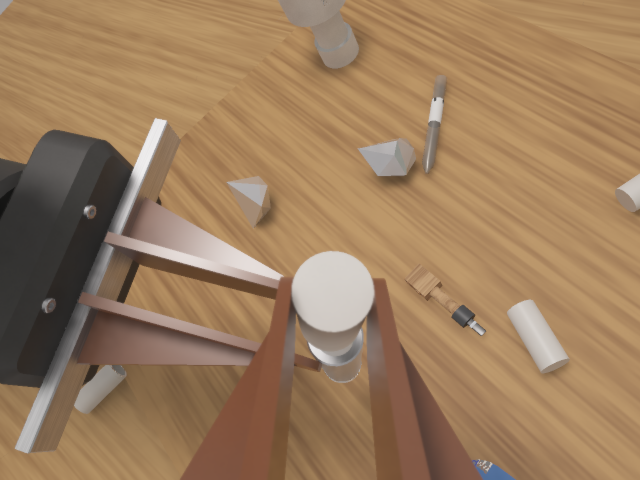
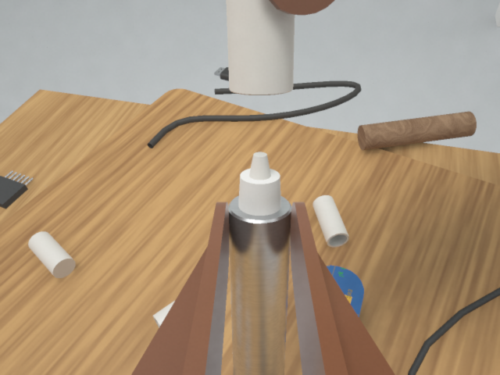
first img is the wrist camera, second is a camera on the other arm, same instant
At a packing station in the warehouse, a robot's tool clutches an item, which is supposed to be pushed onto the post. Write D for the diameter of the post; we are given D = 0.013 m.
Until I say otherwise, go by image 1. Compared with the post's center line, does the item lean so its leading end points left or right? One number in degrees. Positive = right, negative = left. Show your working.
Leading end at (330, 320)
30 mm back along its center line: (332, 298)
If it were straight, that would be at (324, 298)
The difference has a component of 7.8 px right
At about 4.51 px/mm, that's 7.8 / 4.51 = 1.7 mm
Its tail end leans asin(1.7 / 30) = 3° that way, so its leading end points left
Final answer: -3

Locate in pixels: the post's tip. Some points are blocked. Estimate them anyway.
(332, 329)

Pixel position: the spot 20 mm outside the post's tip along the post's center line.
(330, 318)

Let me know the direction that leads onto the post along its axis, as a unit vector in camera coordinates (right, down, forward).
[0.05, 0.30, 0.95]

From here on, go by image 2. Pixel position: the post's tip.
(260, 154)

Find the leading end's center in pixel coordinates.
(261, 89)

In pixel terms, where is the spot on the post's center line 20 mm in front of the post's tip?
(260, 84)

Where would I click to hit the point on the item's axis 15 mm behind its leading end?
(260, 29)

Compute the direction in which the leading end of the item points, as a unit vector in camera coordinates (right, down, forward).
[0.01, 0.92, 0.39]

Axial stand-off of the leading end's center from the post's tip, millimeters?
18.6 mm

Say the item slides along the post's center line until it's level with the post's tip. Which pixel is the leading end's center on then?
(260, 154)

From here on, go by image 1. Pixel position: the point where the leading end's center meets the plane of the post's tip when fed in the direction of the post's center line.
(333, 330)
